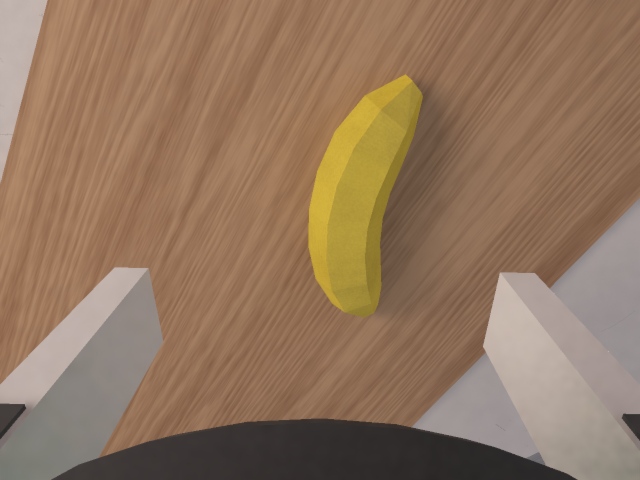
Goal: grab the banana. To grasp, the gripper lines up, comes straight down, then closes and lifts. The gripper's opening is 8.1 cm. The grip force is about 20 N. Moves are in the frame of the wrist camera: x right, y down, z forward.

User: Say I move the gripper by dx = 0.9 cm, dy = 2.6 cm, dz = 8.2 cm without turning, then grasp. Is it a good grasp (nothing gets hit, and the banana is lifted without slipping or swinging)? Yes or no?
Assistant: No

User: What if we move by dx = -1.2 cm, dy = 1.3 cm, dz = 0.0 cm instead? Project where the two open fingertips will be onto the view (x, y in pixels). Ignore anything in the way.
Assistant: (107, 358) and (438, 363)

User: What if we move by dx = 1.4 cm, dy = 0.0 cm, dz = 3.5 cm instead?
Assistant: (242, 287) and (485, 290)

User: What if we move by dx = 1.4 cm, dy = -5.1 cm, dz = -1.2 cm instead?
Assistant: (202, 74) and (581, 77)

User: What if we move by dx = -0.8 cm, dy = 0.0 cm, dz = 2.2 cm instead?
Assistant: (162, 292) and (432, 296)
